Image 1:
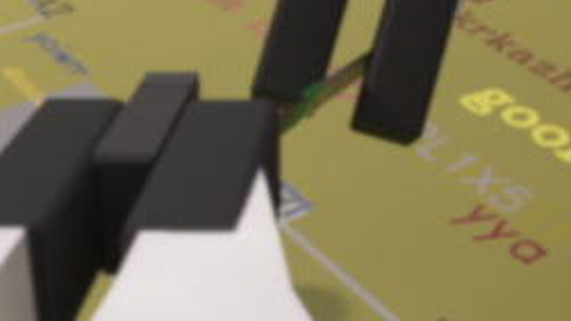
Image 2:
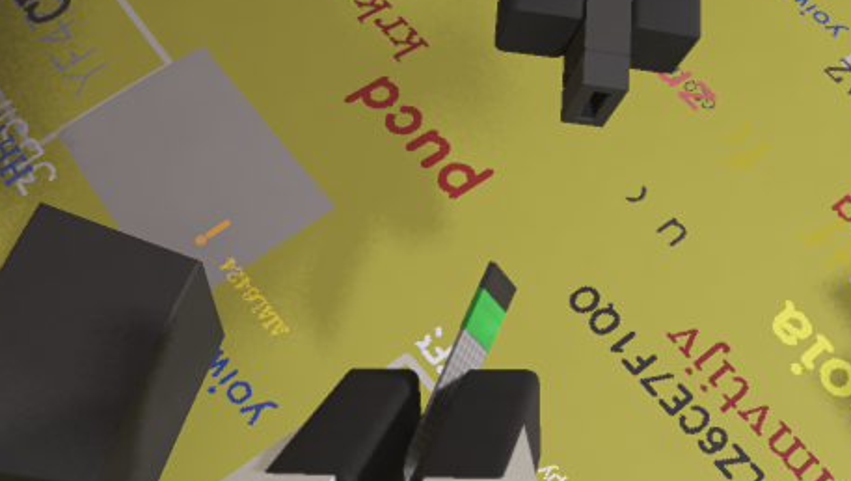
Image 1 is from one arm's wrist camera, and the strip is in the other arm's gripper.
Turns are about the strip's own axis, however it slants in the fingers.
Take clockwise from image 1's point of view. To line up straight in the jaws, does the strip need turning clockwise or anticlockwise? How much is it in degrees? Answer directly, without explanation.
16.2 degrees anticlockwise

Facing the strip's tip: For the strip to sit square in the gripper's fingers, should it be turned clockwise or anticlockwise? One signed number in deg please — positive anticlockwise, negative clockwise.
16.2

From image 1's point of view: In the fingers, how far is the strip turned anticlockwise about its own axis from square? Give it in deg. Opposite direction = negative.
-16.2
